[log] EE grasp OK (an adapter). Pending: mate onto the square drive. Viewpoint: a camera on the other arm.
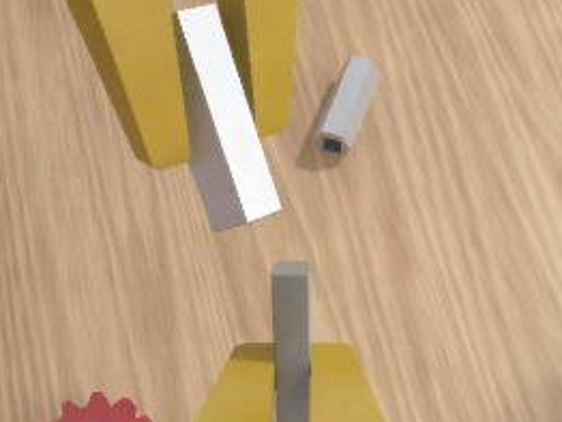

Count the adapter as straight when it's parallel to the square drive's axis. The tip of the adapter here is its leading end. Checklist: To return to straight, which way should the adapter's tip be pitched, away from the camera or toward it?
The tip should be pitched 12° away from the camera.

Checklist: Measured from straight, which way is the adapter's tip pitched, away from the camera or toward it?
The tip is pitched 12° toward the camera.

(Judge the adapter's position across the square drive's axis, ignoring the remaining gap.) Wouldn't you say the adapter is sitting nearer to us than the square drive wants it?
No

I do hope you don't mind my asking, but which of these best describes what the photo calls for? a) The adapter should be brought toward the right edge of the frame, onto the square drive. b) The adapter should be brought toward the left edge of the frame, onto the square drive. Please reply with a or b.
a

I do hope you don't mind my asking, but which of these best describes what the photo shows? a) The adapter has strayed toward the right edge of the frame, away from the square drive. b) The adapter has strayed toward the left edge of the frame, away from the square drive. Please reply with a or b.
b

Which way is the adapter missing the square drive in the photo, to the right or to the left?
It's missing it to the left.

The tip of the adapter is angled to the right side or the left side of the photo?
It is angled to the right side.
